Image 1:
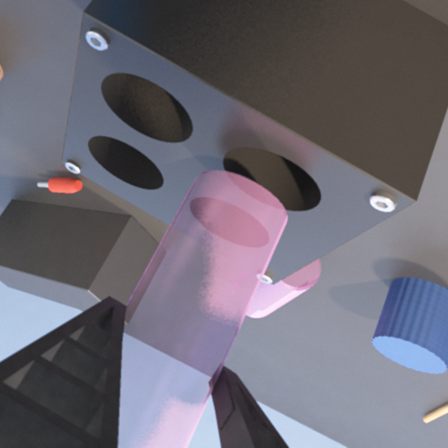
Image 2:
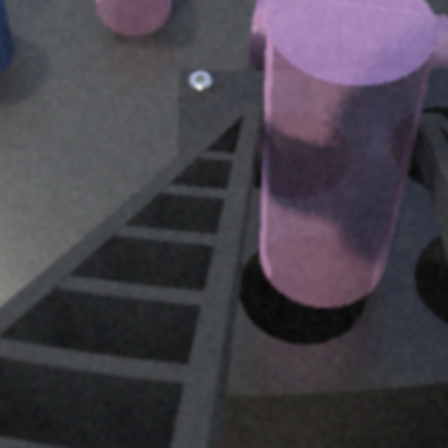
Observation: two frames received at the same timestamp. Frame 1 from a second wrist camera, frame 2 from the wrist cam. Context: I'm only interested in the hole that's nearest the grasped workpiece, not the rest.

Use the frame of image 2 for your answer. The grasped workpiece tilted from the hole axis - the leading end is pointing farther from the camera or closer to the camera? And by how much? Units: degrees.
0.0°

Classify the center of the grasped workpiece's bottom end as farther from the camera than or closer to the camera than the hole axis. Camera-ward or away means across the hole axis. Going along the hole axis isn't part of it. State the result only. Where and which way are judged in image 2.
farther

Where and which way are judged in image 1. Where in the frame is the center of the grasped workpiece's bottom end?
(241, 198)

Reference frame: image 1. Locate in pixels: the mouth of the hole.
(270, 180)

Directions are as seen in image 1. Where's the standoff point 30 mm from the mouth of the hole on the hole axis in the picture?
(225, 275)

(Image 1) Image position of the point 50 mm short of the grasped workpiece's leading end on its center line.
(158, 366)

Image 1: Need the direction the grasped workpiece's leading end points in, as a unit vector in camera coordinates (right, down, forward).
[0.45, -0.76, 0.46]

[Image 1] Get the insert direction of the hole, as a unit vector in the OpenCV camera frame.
[0.45, -0.76, 0.46]

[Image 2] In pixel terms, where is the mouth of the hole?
(303, 288)

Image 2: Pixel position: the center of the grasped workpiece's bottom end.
(323, 255)

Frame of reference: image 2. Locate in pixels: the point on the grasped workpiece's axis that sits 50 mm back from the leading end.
(341, 110)

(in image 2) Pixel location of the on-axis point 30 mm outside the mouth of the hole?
(310, 215)

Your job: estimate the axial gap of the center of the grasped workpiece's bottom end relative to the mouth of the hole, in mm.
6.7 mm

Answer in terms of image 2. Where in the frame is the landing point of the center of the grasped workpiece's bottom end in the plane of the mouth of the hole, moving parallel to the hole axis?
(321, 270)

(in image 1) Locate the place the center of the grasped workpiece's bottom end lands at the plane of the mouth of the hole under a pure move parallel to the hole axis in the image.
(251, 178)

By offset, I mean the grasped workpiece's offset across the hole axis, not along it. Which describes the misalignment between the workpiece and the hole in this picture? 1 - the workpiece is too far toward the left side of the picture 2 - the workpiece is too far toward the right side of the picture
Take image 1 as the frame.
1
